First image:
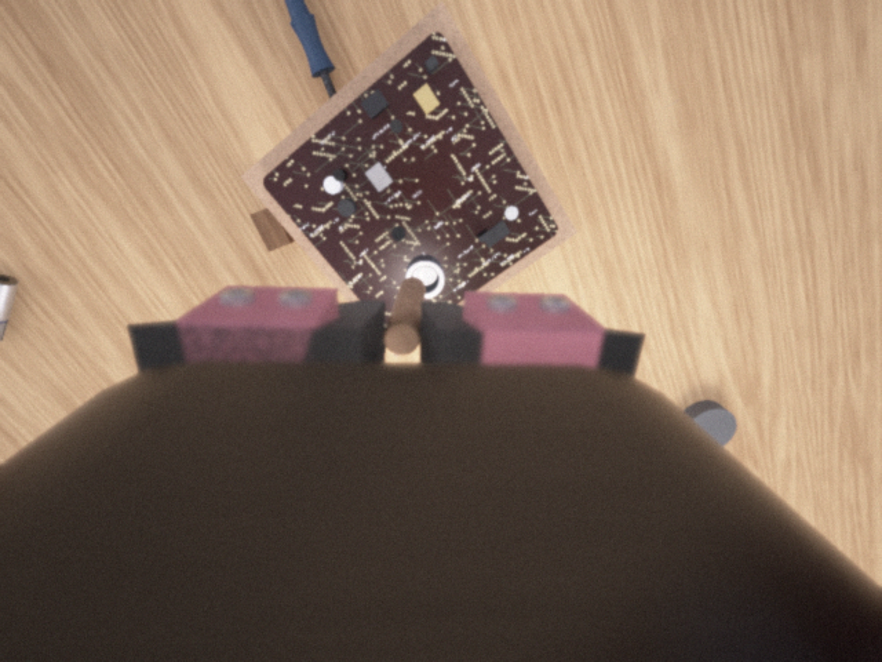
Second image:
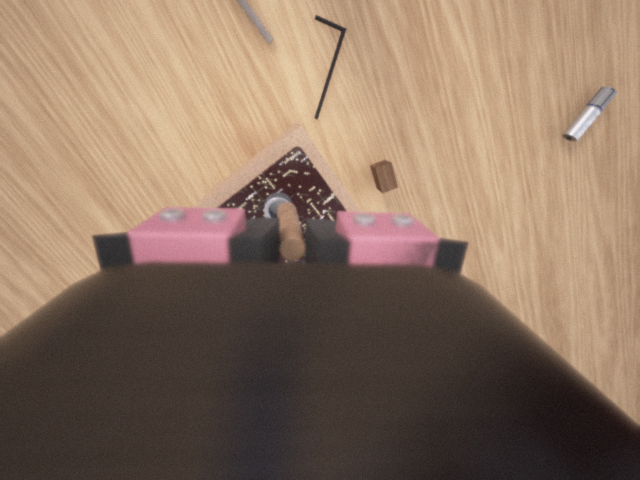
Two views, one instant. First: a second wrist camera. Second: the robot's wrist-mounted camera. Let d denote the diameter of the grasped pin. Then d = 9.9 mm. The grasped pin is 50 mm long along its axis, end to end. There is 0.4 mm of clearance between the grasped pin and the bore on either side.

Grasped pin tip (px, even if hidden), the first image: (412, 289)
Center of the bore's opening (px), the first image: (425, 280)
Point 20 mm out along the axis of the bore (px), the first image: (425, 294)
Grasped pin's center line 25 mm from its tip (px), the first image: (408, 309)
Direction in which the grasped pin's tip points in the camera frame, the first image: [0.00, -0.36, 0.93]
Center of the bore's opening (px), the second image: (278, 211)
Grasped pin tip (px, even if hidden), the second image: (286, 210)
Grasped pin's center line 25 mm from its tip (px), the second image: (289, 226)
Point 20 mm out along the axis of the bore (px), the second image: (277, 223)
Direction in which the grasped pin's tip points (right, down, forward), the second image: [-0.15, -0.37, 0.92]
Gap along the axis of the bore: 0.0057 m
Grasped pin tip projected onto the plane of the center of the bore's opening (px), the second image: (286, 207)
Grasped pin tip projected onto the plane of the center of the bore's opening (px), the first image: (413, 285)
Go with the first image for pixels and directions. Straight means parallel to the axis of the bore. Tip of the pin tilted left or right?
Right
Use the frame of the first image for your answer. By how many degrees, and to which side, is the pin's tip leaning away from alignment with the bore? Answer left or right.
2.5 degrees, right
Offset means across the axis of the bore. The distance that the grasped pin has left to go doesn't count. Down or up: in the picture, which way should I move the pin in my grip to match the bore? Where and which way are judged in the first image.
up
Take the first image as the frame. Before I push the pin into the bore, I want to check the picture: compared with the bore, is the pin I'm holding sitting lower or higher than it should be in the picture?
lower
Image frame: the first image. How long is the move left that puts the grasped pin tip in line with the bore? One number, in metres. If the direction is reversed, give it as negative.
-0.0047
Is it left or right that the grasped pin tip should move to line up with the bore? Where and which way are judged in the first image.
Right
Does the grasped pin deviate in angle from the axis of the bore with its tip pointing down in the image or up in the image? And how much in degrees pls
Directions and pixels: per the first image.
0.3 degrees down
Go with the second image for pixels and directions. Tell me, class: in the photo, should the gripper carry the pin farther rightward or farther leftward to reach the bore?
It should carry it farther leftward.
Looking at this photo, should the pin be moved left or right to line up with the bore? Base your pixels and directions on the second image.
It should be moved left.
